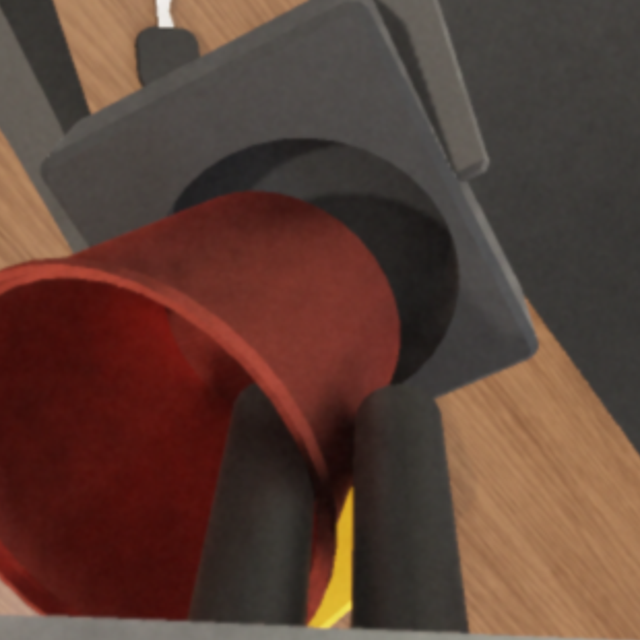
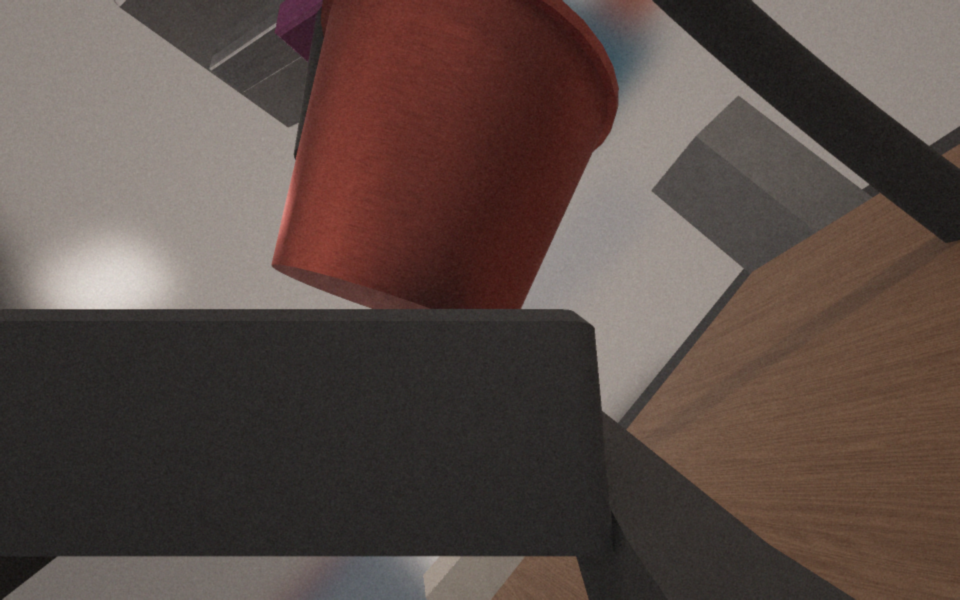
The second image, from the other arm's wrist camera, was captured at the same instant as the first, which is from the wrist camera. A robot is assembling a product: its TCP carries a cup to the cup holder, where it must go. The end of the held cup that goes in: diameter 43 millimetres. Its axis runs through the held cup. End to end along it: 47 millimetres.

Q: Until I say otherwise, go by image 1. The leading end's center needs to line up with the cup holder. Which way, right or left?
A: Right
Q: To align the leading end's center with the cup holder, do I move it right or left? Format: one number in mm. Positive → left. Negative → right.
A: -4.4
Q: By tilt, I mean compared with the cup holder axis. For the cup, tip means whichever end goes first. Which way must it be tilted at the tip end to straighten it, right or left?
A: left
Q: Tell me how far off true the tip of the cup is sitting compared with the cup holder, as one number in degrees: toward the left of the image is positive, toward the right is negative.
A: -20°
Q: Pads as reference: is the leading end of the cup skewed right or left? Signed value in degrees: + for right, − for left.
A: 20
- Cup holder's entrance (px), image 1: [306, 283]
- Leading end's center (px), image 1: [275, 314]
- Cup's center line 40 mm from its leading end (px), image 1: [141, 451]
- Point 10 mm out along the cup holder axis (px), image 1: [302, 311]
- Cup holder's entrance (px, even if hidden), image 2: [371, 378]
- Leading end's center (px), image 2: [392, 308]
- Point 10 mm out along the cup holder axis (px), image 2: [375, 325]
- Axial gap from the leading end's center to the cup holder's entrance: 12.5 mm
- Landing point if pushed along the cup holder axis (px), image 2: [388, 376]
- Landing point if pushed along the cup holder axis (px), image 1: [281, 279]
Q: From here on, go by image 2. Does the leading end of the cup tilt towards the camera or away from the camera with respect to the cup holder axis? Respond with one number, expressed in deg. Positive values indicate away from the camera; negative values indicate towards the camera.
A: 14
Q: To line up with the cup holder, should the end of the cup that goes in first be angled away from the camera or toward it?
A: toward
